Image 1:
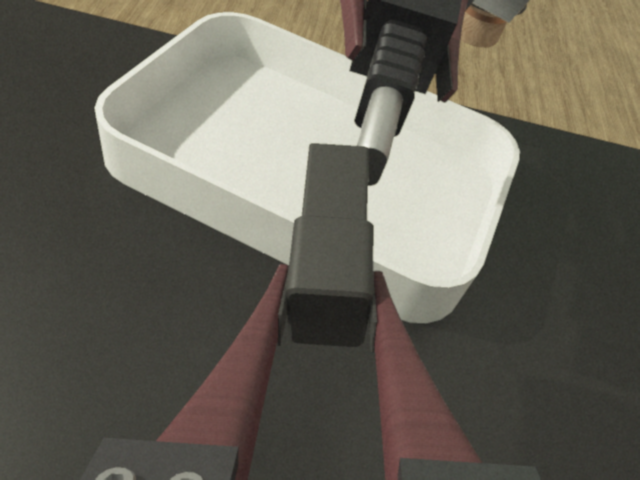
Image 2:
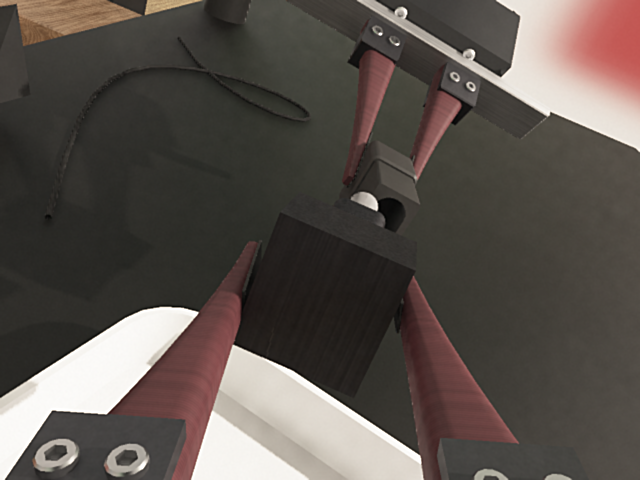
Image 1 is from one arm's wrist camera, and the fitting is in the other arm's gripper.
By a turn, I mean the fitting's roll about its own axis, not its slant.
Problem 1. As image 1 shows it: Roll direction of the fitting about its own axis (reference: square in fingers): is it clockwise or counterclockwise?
counterclockwise
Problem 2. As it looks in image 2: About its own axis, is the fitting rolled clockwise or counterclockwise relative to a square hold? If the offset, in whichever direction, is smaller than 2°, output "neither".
clockwise
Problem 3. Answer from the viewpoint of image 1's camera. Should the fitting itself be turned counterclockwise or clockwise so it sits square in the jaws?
clockwise
